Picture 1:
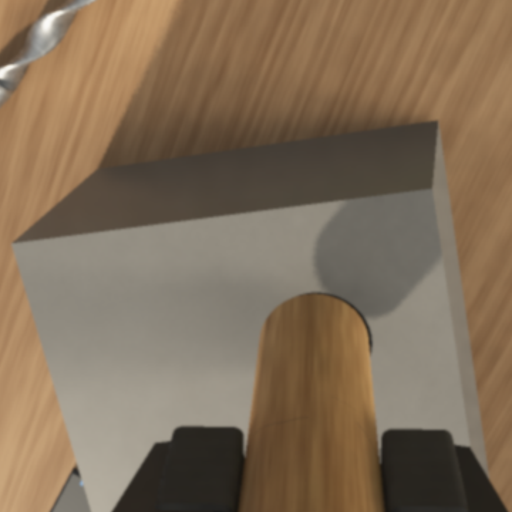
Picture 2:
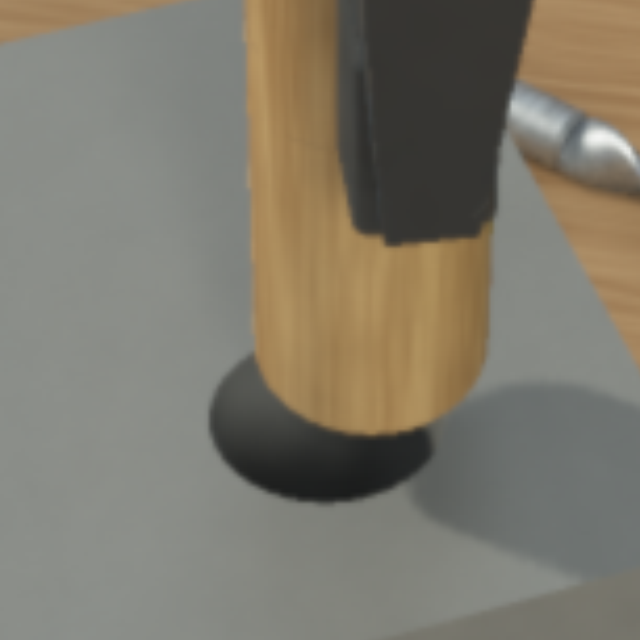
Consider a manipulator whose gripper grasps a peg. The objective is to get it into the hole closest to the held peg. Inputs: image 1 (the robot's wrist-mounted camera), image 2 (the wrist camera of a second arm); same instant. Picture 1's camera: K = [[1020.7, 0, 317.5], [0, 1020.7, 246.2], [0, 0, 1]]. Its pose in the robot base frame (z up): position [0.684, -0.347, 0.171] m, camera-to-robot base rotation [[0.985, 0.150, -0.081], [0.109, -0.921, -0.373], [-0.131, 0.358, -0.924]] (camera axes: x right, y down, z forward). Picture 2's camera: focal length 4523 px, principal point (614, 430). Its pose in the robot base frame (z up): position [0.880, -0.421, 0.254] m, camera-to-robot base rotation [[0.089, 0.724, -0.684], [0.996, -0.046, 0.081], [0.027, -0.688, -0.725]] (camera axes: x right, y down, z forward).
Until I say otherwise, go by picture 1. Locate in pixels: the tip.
(313, 343)
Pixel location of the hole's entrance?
(319, 341)
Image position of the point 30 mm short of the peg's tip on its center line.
(312, 466)
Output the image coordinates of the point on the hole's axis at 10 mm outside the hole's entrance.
(309, 373)
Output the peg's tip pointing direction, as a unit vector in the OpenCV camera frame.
[0.00, -0.37, 0.93]
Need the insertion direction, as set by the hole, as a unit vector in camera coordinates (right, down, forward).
[0.13, -0.36, 0.92]
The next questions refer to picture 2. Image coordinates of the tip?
(371, 339)
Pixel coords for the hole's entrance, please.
(327, 416)
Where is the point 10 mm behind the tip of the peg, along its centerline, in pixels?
(371, 243)
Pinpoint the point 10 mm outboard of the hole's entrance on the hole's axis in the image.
(324, 308)
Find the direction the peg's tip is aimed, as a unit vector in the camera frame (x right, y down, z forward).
[-0.05, 0.59, 0.81]
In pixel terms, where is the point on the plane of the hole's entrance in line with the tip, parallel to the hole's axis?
(372, 412)
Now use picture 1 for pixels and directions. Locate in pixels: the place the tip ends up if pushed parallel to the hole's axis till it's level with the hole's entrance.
(320, 322)
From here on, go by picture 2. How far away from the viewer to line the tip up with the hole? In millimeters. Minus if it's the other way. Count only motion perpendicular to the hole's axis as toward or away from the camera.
0
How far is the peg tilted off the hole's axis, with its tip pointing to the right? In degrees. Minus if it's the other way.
-1
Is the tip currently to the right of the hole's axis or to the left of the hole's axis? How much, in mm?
right, 3 mm
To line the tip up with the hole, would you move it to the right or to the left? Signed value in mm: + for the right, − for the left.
-3
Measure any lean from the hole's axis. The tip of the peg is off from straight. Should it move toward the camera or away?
toward
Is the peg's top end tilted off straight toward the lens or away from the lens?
Toward the lens, 7 degrees.
